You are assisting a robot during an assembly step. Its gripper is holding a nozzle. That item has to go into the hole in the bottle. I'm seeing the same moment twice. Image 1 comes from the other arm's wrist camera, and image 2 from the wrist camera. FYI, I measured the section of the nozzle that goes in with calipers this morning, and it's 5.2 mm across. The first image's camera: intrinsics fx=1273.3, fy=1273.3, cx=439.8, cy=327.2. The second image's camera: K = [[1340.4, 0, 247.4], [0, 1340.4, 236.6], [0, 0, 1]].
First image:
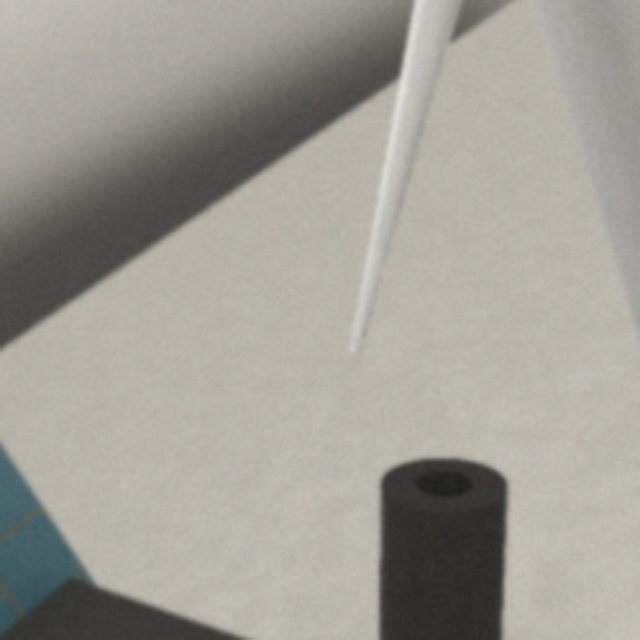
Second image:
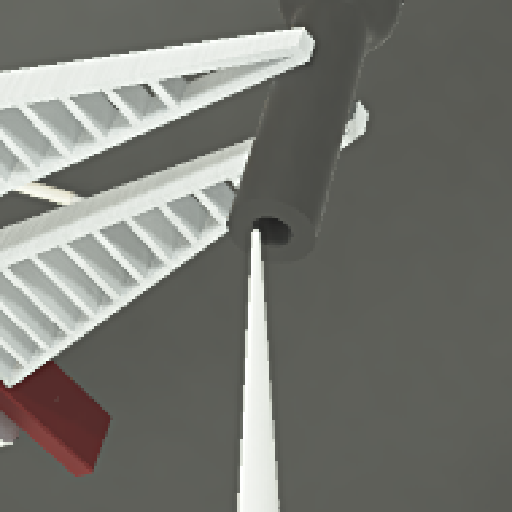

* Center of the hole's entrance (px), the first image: x=444, y=483
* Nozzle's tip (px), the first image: x=355, y=352
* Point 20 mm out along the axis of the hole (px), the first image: x=448, y=293
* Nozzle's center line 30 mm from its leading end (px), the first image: x=423, y=64
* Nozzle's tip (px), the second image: x=256, y=232
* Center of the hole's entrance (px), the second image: x=271, y=231
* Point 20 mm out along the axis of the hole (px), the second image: x=239, y=339
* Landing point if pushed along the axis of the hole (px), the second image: x=274, y=173
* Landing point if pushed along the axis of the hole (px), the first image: x=355, y=454
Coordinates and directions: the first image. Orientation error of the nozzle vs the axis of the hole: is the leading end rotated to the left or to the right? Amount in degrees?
Left, 12.8 degrees
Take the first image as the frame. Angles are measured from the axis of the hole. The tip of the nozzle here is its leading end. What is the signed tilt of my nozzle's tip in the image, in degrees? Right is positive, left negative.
-12.8°
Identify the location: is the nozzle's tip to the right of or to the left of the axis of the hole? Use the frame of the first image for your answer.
Left
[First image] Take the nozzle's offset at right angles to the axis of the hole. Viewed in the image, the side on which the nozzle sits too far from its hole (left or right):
Left
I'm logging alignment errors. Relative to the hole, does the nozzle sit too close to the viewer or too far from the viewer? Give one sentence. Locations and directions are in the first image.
It sits too far from the viewer.
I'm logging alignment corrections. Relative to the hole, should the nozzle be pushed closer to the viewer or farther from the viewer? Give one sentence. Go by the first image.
It should be pushed closer to the viewer.
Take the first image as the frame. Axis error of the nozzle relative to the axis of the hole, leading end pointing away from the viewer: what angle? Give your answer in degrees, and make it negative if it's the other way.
-6.7
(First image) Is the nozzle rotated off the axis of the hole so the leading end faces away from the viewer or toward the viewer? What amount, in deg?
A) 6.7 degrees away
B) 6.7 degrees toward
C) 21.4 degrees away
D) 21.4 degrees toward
B
